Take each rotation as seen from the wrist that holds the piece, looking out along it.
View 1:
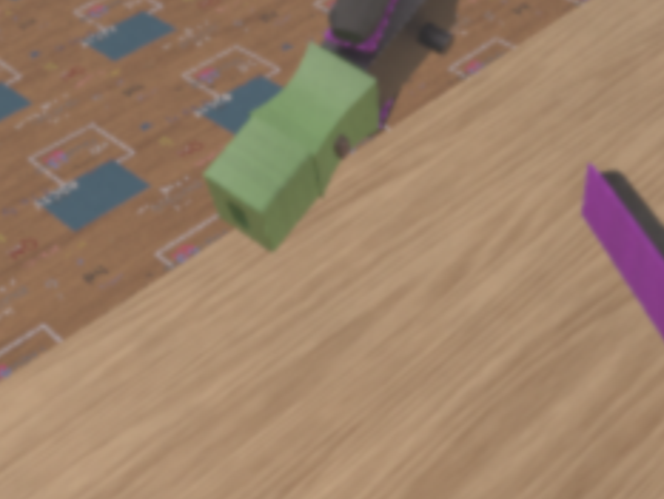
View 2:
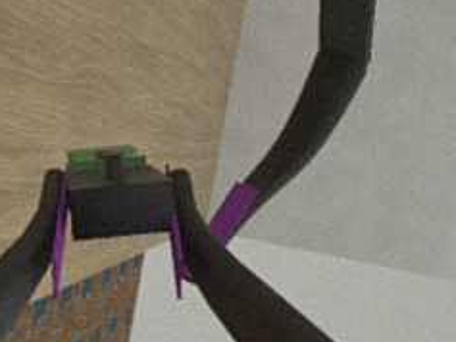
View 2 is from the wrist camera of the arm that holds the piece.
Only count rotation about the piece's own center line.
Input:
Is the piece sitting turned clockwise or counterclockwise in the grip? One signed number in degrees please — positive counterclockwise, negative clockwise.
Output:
4.7
